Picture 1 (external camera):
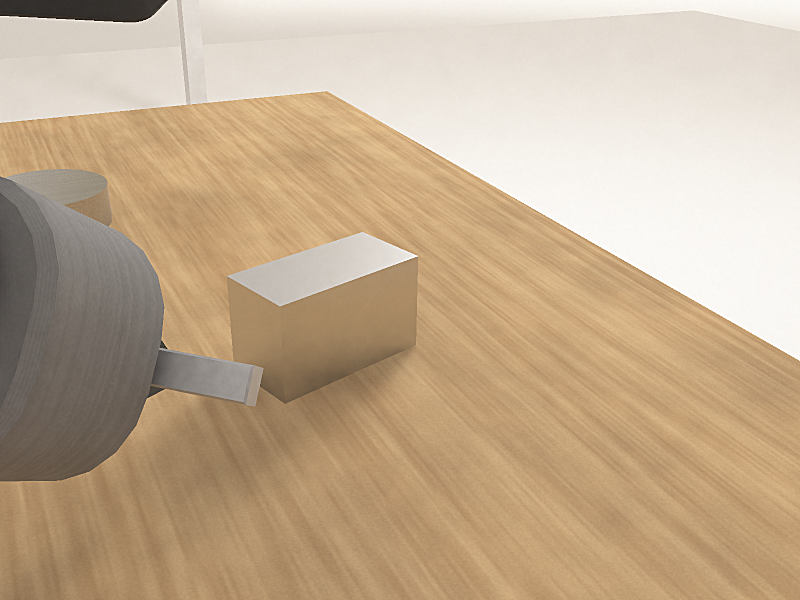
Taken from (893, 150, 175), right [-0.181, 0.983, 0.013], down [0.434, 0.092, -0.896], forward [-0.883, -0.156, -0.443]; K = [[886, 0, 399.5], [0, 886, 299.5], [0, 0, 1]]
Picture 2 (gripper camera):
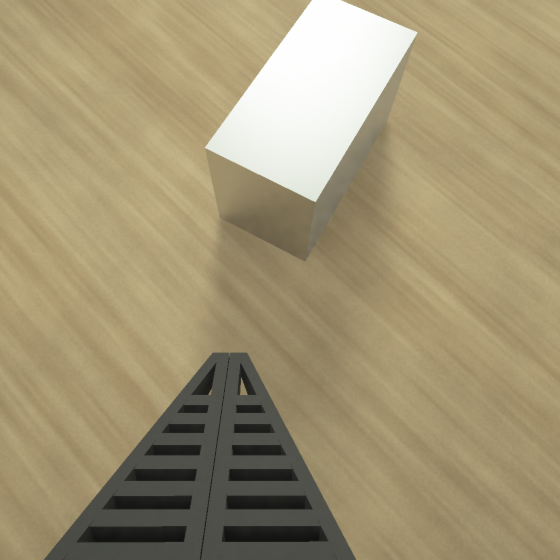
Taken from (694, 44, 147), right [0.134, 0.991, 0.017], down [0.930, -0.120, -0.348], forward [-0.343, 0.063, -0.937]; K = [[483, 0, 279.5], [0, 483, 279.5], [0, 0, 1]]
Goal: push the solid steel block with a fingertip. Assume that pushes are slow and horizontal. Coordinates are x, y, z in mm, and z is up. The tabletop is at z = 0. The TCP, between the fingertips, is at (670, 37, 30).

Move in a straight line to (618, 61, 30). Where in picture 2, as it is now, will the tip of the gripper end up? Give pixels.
(295, 166)

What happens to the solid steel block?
It slides along with almost no turn.
